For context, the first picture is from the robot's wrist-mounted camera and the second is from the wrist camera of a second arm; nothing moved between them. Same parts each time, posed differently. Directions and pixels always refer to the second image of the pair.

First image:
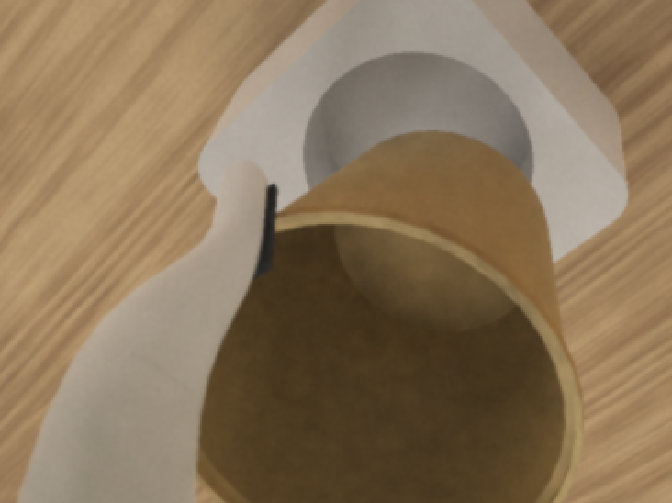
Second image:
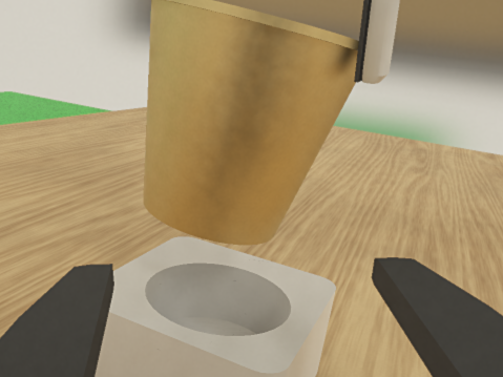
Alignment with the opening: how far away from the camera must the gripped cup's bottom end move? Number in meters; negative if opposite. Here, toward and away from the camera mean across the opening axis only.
+0.002

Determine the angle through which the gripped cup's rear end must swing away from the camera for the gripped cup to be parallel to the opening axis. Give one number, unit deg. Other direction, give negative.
0

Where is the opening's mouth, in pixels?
(218, 294)

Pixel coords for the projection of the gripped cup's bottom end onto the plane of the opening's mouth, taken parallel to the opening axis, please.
(199, 295)

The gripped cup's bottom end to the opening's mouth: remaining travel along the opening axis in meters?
0.027 m

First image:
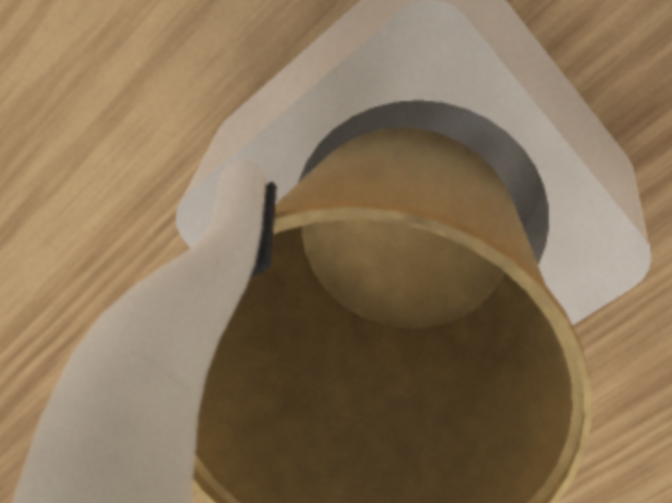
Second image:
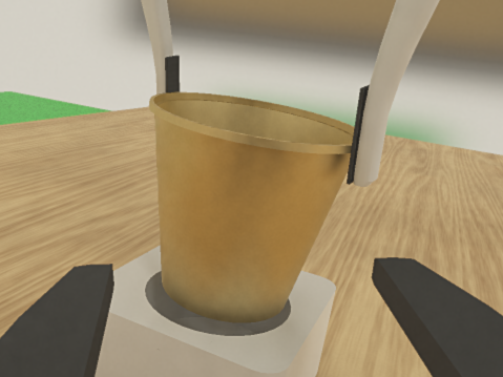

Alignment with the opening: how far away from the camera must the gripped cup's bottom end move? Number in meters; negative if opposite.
-0.002

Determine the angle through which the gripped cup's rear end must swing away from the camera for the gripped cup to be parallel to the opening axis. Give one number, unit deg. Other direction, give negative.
+2

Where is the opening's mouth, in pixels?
(218, 294)

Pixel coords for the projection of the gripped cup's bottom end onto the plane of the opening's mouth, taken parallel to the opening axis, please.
(223, 292)

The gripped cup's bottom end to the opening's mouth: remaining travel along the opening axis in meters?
0.002 m

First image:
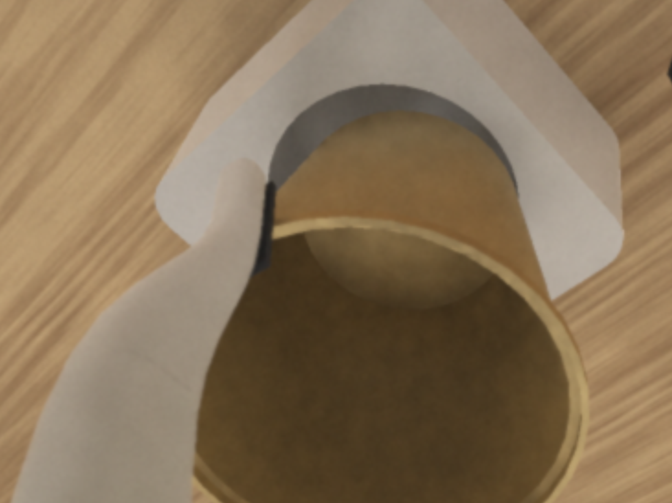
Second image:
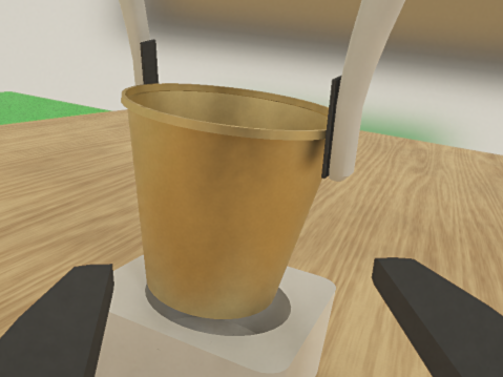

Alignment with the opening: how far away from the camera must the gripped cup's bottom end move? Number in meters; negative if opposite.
+0.002

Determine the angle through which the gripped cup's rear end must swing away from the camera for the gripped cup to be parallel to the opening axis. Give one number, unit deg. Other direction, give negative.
+3

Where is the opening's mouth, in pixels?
(218, 294)

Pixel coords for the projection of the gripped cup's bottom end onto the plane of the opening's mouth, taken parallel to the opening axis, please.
(208, 296)

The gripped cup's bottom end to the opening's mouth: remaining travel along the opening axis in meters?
0.005 m

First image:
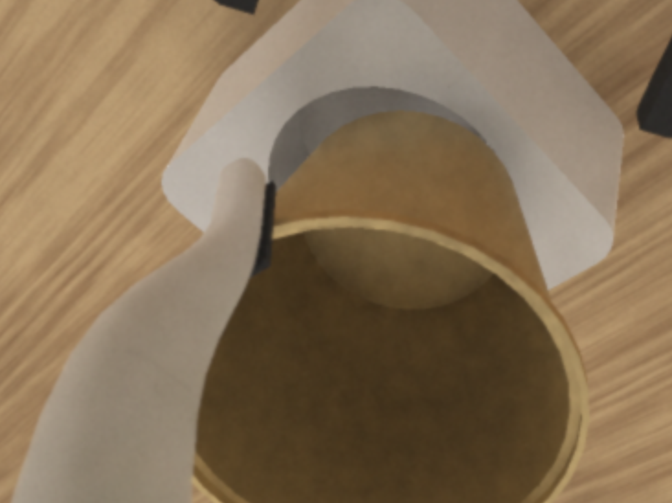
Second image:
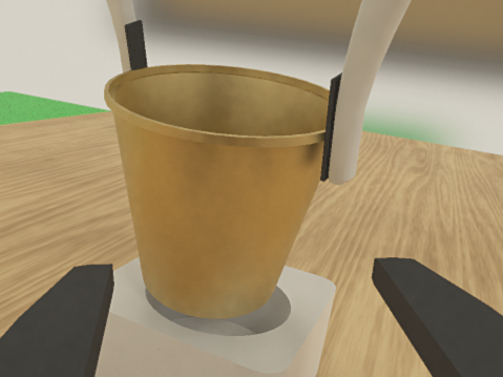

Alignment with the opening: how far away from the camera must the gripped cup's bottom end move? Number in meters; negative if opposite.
+0.005

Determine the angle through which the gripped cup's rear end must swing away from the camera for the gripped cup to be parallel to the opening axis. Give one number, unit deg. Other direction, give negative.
+10

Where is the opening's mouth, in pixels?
(218, 294)

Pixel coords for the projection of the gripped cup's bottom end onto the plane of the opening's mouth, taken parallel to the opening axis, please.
(205, 300)

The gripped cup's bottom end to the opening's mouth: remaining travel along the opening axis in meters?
0.009 m

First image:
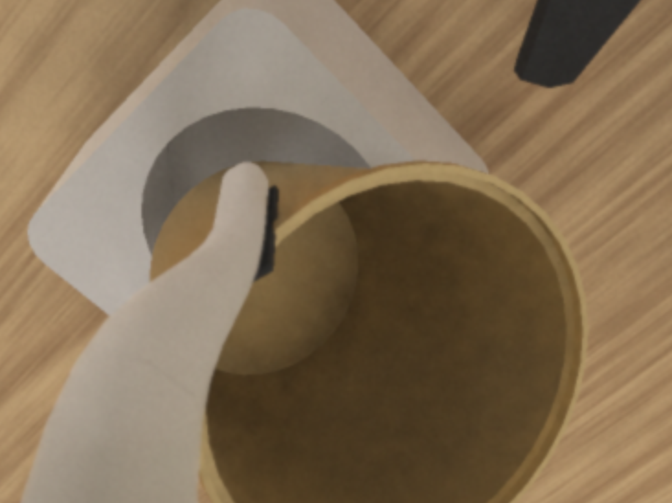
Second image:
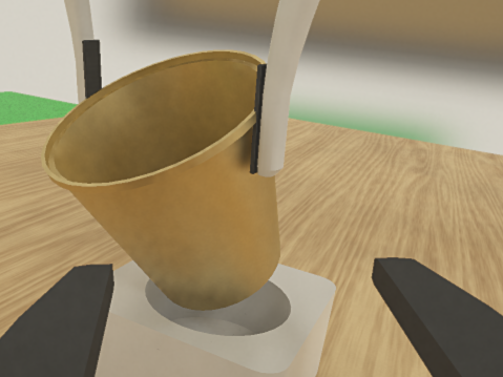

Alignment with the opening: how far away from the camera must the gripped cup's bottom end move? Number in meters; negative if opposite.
-0.003

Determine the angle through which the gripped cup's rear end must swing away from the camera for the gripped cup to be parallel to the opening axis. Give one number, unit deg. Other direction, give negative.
+23

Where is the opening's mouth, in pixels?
(218, 294)

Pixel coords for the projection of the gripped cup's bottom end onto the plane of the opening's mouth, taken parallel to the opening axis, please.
(214, 289)

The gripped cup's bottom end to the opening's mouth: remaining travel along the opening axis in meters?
0.011 m
